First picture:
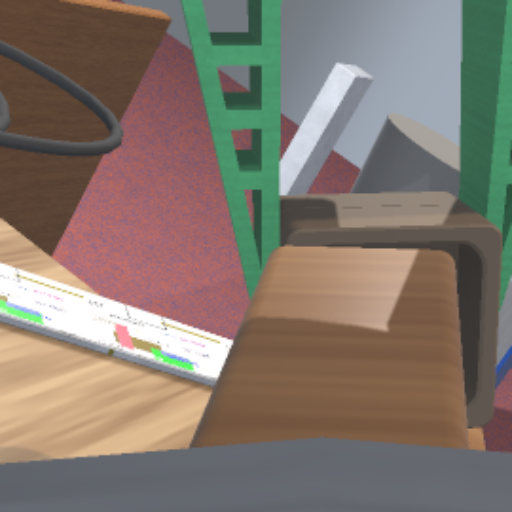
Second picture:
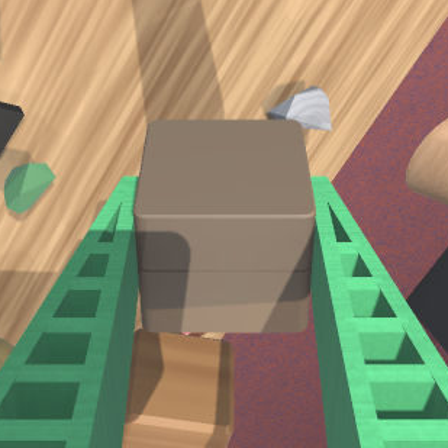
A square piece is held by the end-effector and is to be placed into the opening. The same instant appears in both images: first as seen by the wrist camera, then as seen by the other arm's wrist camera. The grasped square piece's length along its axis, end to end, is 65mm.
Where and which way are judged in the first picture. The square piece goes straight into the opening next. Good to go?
Not yet. Tilt the square piece's tail end 13° right and 4° up in the image, pivoting on its leading end. Move the square piece 8.8 mm right and 7.0 mm down in the image. Then guide it straight in.
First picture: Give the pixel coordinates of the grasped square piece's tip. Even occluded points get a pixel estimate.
[360, 332]
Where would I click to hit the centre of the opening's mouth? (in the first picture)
[394, 333]
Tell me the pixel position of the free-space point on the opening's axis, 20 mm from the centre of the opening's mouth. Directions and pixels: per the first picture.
[424, 377]
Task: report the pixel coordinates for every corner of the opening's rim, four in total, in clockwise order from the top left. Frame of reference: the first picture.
[305, 248], [484, 243], [476, 411], [306, 420]
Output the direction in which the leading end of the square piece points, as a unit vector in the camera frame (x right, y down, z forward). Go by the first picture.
[0.08, -0.38, 0.92]
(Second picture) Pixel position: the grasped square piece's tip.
[182, 375]
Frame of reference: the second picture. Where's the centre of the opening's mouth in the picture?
[224, 274]
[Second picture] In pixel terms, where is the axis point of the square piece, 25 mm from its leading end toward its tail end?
[162, 441]
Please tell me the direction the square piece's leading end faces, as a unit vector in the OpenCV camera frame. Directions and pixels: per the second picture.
[0.22, -0.81, -0.54]
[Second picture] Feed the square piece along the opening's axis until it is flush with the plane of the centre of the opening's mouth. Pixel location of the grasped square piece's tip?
[179, 299]
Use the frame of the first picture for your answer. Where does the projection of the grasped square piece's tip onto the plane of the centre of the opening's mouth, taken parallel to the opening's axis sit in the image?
[334, 288]
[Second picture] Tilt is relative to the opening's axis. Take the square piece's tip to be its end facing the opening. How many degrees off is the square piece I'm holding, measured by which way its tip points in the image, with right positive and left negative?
12°
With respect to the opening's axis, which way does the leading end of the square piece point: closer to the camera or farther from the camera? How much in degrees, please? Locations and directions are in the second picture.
closer, 5°
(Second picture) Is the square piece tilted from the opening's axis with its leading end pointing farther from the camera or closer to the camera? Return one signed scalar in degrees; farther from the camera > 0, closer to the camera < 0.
-5
